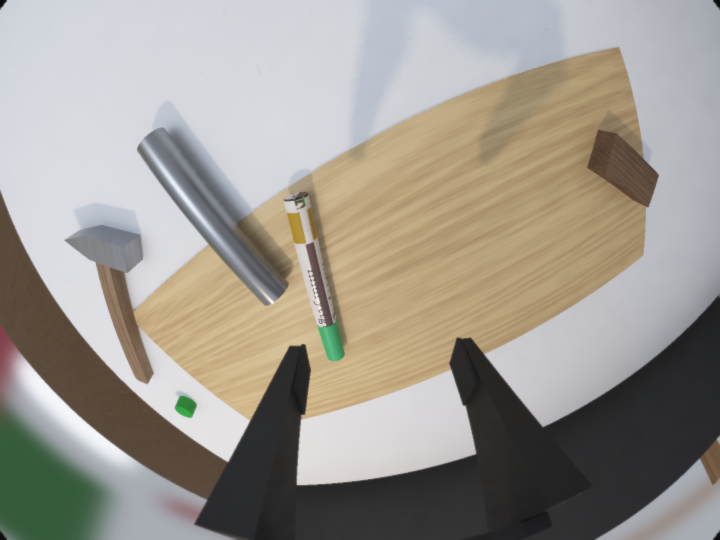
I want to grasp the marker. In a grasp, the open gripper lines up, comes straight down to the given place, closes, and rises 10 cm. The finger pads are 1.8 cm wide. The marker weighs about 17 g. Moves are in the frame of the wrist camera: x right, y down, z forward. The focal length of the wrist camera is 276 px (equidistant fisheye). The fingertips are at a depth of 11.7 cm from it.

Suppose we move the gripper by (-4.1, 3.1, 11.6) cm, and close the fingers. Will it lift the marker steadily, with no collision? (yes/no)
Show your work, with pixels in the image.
Open fingertips: (287, 348) and (361, 348)
Their height above the table: 0.5 cm
Way in: clear.
The fingers overlap it by 1.1 cm from their tips.
Width at the pads: 1.6 cm
Once gripped, the pads press on it head-on.
Weight: about 17 g
Center of mass: (318, 289), 6.5 cm horizontally from the middle of where it's gripped
The pads can hold that.
Answer: yes

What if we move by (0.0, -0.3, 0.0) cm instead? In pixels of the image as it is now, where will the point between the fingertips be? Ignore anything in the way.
(382, 348)

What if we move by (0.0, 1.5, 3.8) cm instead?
(376, 360)

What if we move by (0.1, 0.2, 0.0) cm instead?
(384, 359)

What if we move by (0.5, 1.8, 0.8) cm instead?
(389, 385)
